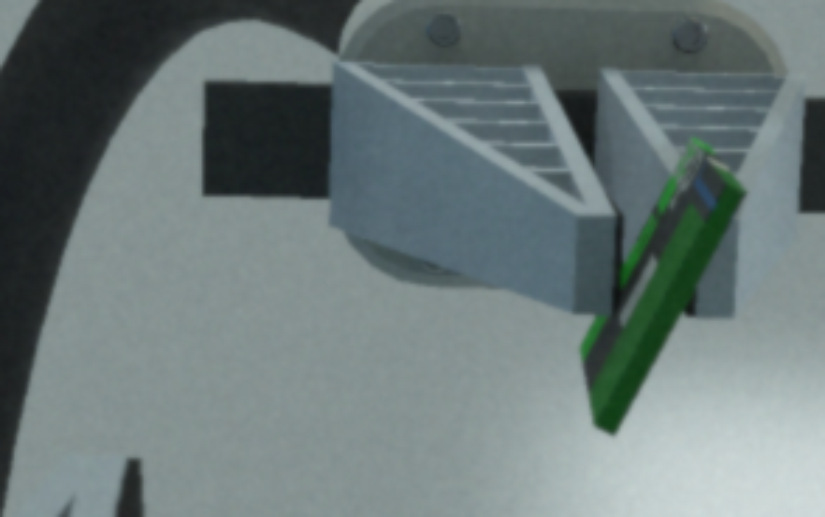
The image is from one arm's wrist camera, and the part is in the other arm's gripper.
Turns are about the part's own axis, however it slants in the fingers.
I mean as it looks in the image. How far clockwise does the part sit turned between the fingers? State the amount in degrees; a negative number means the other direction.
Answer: 25
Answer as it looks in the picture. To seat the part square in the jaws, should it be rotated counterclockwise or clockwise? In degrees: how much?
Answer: 25° counterclockwise
